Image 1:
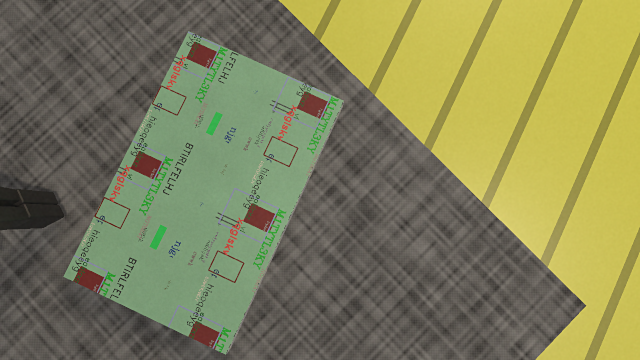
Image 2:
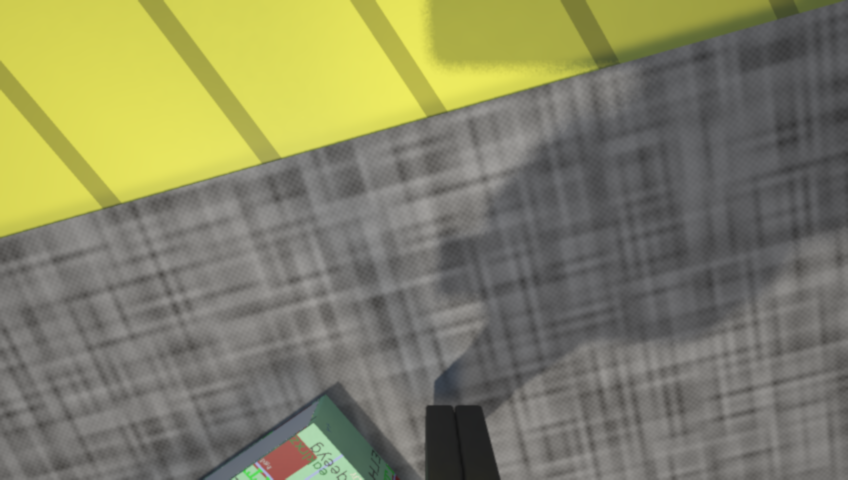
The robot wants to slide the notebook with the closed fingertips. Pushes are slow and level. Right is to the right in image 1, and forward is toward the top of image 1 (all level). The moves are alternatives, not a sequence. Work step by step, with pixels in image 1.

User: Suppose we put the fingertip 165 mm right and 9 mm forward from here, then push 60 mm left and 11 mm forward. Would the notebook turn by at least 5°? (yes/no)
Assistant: Center of mass: [209, 187]
Path: [353, 193] to [242, 172]
Looking along the push, its line passes 11 mm right of the center of mass.
Pushing on the right turns it counterclockwise.
Answer: yes

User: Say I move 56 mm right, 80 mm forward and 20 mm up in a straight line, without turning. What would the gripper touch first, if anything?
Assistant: Path of the gripper's tip: [47, 210] to [141, 52]
Height above the table: 8 mm to 28 mm
Nothing is in the way.
Answer: Nothing

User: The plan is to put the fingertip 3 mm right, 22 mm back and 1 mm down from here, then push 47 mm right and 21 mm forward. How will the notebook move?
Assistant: Center of mass: [209, 187]
Path: [53, 250] to [142, 212]
Looking along the push, its line passes 3 mm left of the center of mass.
The fingertip meets that side 49° from head-on, so it slides along it, and the force ends up right of the center of mass.
That turns it counterclockwise.
Answer: It slides, and turns counterclockwise by about 15° (seen from above).

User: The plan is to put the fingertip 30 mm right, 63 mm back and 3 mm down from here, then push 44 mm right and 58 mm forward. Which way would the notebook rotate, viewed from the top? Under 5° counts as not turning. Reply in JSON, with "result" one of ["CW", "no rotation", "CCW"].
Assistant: Center of mass: [209, 187]
Path: [100, 328] to [186, 219]
The line of the push goes through the center of mass.
That leaves almost no lever to turn it.
Answer: {"result": "no rotation"}

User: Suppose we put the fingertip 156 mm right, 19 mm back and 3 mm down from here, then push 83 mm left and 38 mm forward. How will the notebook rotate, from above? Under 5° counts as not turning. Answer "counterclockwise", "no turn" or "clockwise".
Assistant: Center of mass: [209, 187]
Path: [337, 244] to [186, 174]
Looking along the push, its line passes 1 mm right of the center of mass.
That leaves almost no lever to turn it.
Answer: no turn

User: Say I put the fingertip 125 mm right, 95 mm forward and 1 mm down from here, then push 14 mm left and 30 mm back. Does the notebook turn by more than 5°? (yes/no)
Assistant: Center of mass: [209, 187]
Path: [280, 40] to [255, 93]
The line of the push goes through the center of mass.
That leaves almost no lever to turn it.
Answer: no

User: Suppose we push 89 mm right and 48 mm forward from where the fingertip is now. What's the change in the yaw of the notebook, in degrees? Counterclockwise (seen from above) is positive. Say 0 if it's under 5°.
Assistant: Center of mass: [209, 187]
Path: [47, 210] to [215, 123]
Looking along the push, its line passes 30 mm left of the center of mass.
Pushing on the left turns it clockwise.
Answer: -21
